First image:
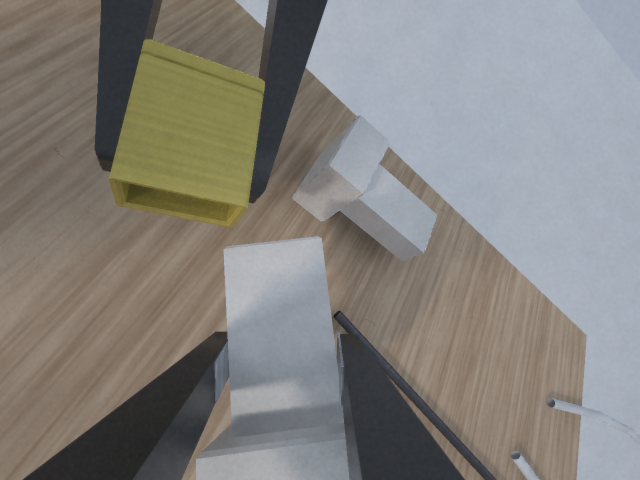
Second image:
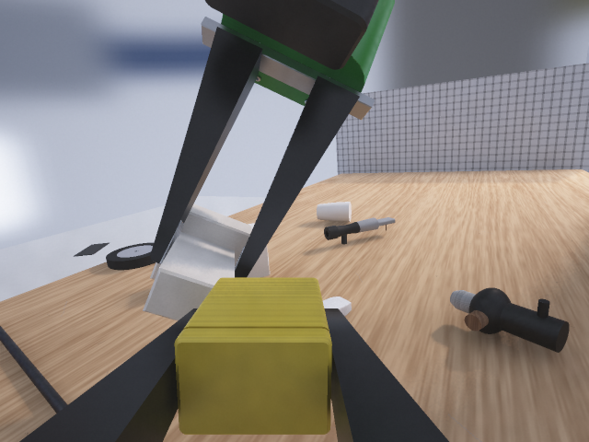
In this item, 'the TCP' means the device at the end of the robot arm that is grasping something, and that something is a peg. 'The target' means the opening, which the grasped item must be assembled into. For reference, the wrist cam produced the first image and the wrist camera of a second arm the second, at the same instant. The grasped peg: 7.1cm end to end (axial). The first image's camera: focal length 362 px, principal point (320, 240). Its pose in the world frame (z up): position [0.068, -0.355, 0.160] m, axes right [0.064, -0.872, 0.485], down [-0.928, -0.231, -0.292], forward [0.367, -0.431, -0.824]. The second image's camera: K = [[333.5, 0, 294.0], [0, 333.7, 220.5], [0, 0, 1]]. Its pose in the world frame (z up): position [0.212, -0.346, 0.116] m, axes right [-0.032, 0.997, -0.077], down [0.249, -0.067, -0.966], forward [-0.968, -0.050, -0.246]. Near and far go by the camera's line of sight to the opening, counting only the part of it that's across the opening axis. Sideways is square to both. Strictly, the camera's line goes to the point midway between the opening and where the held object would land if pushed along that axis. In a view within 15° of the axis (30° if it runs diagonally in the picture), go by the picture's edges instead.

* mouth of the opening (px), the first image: (180, 206)
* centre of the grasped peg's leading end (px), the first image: (275, 248)
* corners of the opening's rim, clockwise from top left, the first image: (119, 182), (238, 208), (226, 224), (124, 205)
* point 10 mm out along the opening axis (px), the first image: (173, 240)
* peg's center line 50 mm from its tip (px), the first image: (291, 427)
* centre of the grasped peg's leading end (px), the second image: (189, 302)
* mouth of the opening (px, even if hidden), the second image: (268, 311)
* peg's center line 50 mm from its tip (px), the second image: (201, 256)
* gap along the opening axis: 7.0 mm
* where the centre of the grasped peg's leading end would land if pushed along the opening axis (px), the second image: (182, 310)
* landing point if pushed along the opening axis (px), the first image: (278, 226)
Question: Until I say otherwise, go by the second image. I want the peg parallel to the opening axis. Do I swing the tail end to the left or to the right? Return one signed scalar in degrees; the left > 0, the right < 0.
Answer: -11.3
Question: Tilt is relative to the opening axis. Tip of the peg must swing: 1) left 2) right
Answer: 1
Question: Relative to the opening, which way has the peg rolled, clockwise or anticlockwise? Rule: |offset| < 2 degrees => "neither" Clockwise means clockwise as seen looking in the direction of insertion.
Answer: anticlockwise
